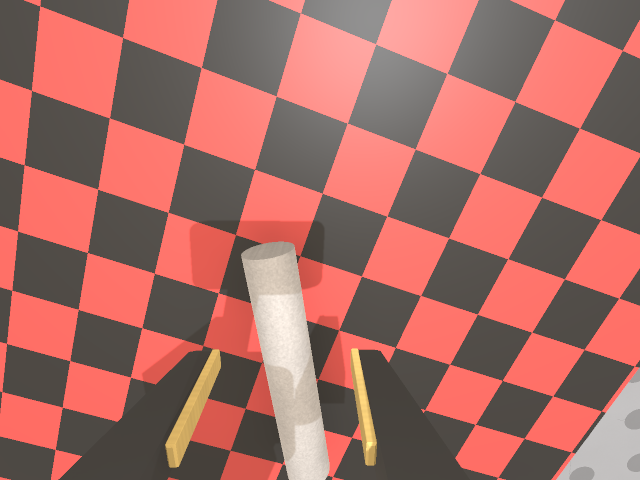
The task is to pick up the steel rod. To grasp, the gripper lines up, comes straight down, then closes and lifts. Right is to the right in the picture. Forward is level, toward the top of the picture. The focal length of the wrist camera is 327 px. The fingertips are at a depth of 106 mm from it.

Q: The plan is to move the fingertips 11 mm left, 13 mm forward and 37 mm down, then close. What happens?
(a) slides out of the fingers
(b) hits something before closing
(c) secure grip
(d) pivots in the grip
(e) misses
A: a

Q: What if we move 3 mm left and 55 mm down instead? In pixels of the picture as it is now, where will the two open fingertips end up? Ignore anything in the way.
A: [246, 285] and [333, 285]

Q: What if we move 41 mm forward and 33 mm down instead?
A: [235, 210] and [344, 210]
